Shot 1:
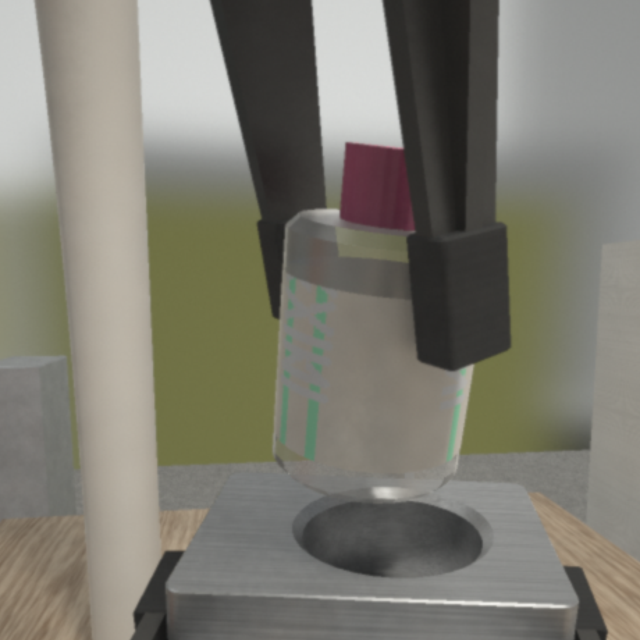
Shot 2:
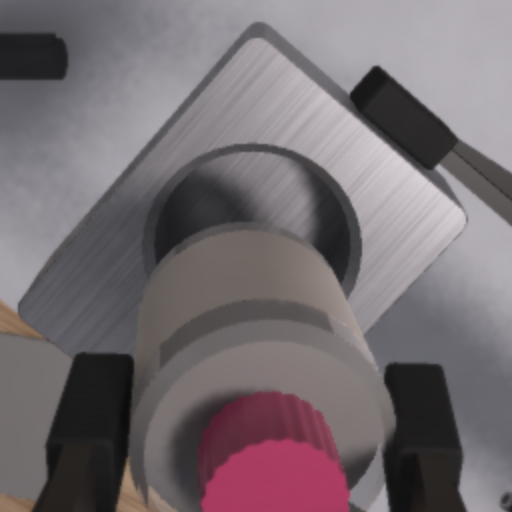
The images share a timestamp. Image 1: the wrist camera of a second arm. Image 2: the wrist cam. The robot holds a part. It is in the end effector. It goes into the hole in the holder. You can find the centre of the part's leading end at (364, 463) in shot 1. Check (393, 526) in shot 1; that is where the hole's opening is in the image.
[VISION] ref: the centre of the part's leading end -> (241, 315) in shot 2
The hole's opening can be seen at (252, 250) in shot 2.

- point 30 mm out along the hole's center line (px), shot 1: (400, 382)
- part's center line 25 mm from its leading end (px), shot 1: (378, 337)
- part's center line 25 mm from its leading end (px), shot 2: (253, 382)
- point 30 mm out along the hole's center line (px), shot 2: (247, 313)
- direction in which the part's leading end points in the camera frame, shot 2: [-0.15, -0.22, 0.96]
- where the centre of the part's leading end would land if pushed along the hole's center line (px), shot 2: (244, 285)
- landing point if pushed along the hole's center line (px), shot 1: (362, 532)
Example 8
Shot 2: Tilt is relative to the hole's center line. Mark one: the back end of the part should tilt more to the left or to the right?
left
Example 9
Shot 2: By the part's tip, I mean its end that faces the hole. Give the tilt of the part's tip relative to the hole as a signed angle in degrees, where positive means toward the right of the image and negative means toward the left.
-6°
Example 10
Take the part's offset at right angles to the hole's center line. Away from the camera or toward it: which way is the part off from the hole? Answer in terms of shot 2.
away
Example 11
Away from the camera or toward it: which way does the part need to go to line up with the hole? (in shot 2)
toward
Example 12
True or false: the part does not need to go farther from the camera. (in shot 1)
False
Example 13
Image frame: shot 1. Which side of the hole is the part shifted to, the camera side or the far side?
The camera side, 3.3 mm.
